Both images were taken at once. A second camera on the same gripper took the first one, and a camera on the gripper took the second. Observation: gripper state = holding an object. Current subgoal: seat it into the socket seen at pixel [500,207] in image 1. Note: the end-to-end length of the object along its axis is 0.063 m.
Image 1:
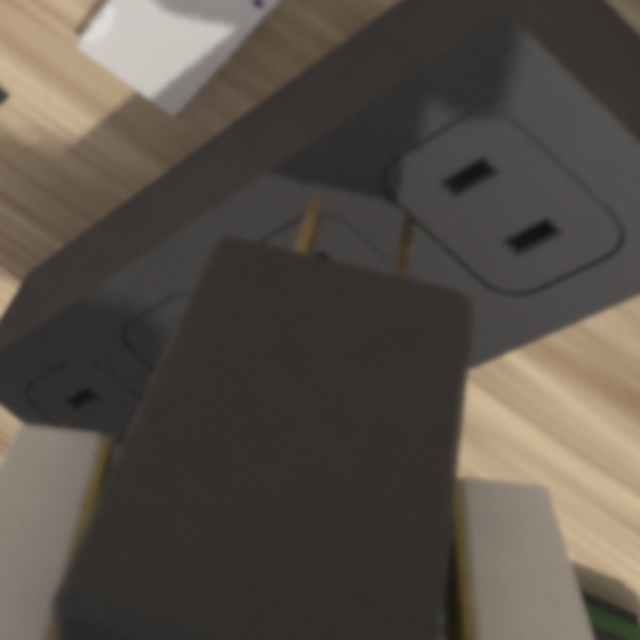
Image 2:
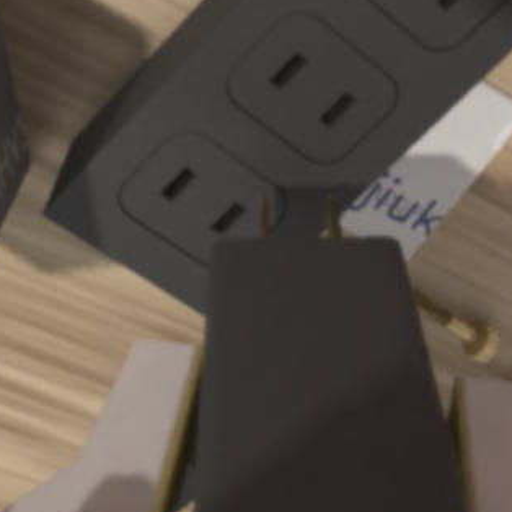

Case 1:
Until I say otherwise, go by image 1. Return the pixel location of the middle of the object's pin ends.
[361, 224]

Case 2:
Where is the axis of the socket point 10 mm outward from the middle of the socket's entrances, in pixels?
[494, 262]

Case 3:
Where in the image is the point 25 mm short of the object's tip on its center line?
[322, 367]

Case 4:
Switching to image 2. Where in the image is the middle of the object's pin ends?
[297, 207]

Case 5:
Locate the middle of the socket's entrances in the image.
[204, 202]

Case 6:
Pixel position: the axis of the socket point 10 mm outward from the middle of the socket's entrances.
[201, 235]

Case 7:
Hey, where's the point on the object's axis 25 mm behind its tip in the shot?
[307, 314]

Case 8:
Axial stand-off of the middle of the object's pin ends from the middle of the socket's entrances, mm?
5.9 mm

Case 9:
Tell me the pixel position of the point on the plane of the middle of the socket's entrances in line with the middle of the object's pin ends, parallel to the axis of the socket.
[295, 188]

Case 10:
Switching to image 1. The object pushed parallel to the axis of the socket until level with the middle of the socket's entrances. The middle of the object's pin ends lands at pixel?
[369, 194]

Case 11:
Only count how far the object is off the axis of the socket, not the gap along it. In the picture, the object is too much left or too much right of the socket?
Too much left

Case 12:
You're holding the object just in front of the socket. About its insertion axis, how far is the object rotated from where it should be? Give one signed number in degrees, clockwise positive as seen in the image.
-40°

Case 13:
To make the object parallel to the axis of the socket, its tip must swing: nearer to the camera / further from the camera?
nearer

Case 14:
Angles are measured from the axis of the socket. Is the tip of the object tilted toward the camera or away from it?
away

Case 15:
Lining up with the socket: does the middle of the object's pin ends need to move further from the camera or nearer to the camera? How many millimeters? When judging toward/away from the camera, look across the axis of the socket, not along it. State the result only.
3.1 mm nearer

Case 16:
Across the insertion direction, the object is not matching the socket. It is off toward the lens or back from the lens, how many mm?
Back from the lens, 3.1 mm.
